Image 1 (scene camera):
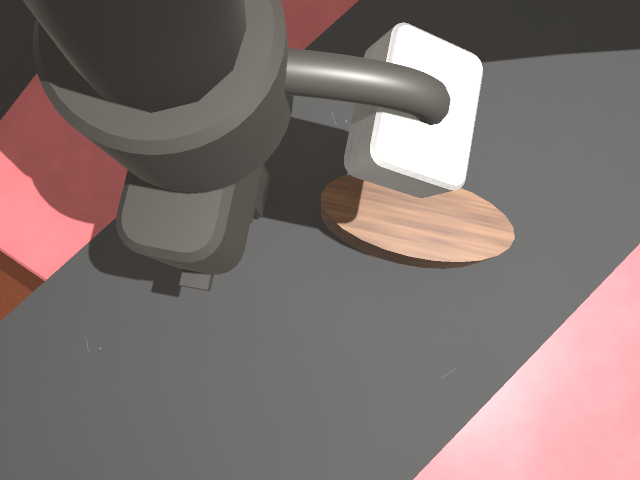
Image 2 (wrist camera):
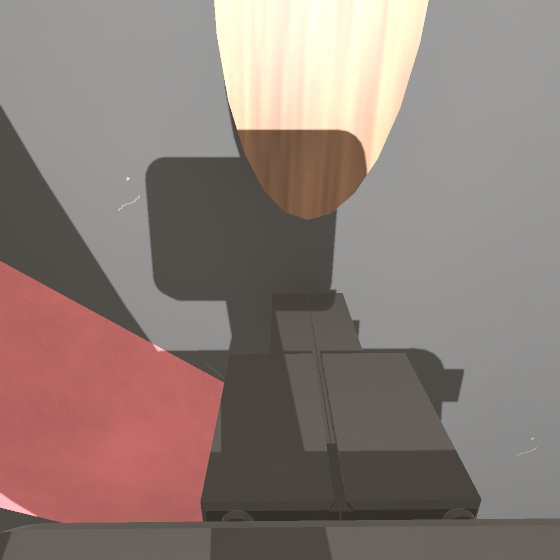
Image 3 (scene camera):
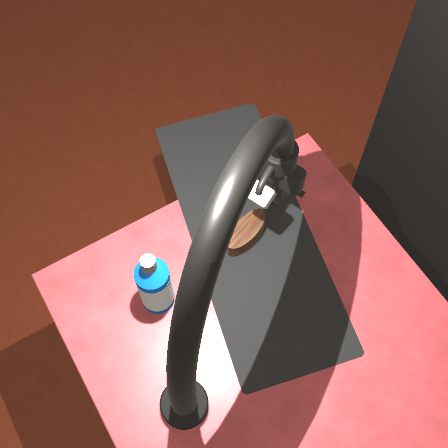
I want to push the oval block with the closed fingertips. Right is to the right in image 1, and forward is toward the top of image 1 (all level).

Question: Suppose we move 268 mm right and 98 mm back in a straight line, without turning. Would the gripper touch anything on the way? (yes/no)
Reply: yes
